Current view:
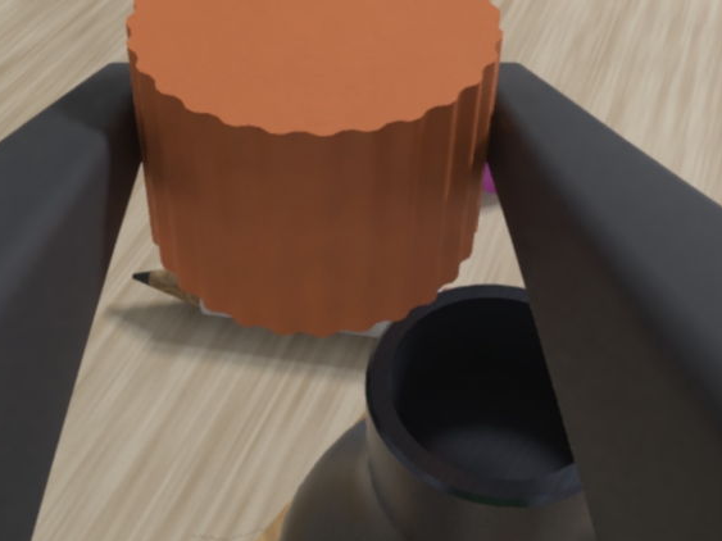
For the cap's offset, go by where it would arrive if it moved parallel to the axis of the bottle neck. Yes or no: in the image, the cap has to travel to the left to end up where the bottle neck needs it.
No

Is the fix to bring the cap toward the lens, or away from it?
Toward the lens, 10.3 mm.

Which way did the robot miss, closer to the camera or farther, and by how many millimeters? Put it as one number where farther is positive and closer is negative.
+10.3 mm

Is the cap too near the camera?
No

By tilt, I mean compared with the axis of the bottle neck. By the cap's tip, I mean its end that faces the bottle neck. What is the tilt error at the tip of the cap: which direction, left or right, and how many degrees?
Left, 3°

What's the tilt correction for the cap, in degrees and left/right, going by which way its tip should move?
3° right

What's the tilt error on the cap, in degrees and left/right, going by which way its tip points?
3° left
